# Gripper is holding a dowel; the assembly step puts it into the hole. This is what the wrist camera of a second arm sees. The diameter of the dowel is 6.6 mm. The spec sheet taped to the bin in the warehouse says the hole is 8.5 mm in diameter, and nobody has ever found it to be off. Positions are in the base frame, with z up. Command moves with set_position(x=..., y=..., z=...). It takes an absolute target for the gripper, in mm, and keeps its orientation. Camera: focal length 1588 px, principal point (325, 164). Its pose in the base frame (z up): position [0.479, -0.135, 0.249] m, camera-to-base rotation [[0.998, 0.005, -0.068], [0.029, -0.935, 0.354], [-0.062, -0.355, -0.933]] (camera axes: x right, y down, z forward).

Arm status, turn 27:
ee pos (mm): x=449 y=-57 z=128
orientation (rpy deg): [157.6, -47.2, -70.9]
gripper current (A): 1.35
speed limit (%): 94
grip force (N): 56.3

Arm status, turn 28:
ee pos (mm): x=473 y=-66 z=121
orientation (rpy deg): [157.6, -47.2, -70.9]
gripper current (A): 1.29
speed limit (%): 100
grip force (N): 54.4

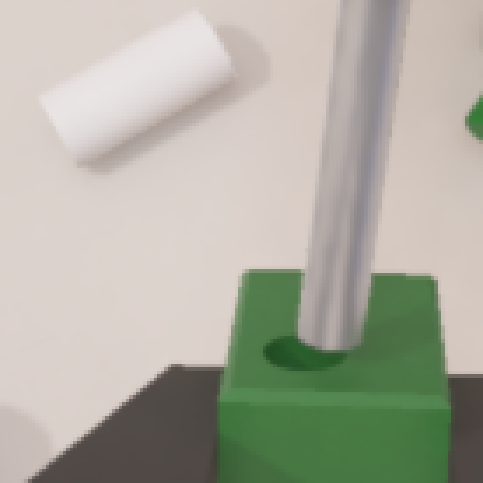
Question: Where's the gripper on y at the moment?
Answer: -66

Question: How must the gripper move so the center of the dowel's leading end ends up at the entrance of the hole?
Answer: set_position(x=470, y=-66, z=117)

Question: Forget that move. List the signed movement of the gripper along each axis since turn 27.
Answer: x=24 y=-9 z=-7

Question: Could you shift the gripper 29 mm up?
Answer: set_position(x=473, y=-66, z=150)
